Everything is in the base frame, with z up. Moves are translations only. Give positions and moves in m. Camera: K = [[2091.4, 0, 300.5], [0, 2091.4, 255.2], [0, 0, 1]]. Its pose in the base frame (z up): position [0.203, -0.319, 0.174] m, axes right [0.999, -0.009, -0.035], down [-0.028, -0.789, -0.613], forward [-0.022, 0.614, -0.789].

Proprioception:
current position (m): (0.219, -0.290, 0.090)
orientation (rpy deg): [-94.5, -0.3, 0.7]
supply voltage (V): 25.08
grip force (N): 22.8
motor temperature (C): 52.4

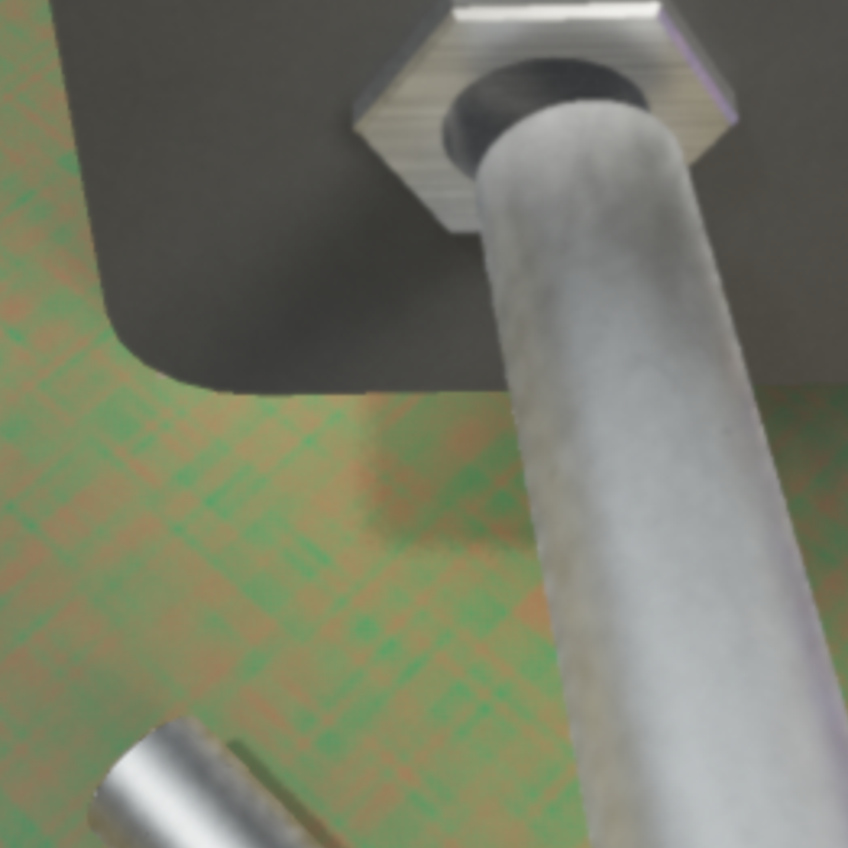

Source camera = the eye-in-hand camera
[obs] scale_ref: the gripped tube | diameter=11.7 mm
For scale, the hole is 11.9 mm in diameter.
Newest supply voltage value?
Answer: 25.08 V
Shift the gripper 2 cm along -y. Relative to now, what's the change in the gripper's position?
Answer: (0.000, -0.020, 0.000)
